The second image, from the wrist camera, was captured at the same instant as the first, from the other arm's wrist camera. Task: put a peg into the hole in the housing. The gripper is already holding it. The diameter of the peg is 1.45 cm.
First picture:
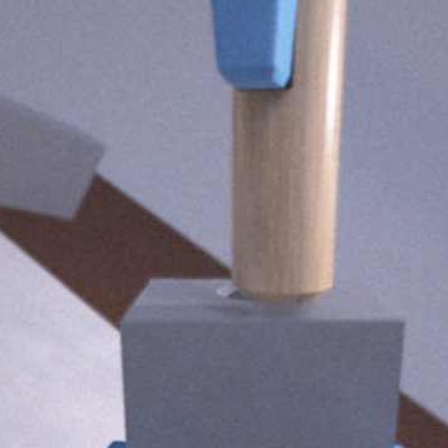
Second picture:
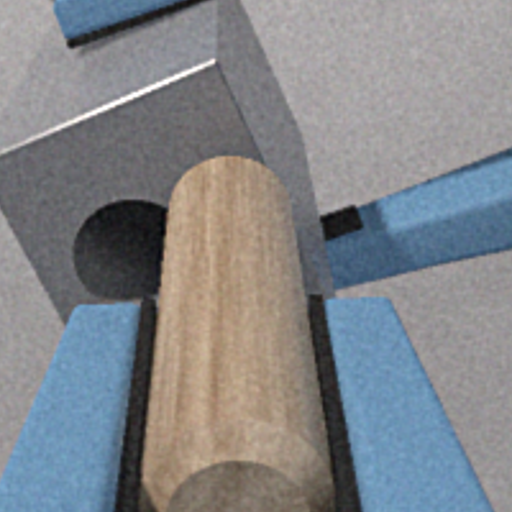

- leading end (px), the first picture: [280, 297]
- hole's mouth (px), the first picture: [260, 291]
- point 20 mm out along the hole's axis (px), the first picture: [262, 170]
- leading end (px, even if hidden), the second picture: [229, 206]
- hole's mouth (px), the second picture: [134, 255]
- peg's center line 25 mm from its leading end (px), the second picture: [232, 312]
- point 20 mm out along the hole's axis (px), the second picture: [120, 342]
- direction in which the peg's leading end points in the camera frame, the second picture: [-0.01, -0.28, 0.96]
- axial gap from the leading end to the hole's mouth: 0.2 cm
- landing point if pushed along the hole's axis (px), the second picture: [229, 199]
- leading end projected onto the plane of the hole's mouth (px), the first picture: [280, 310]
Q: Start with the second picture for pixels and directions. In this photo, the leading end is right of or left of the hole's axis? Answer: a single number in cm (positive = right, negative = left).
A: 1.1
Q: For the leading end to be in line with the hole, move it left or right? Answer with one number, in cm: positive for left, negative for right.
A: 1.1
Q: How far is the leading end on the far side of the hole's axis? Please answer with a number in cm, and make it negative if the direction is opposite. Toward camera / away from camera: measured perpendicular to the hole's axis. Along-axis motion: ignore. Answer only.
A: -0.8
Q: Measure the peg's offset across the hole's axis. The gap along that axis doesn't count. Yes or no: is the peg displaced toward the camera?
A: Yes
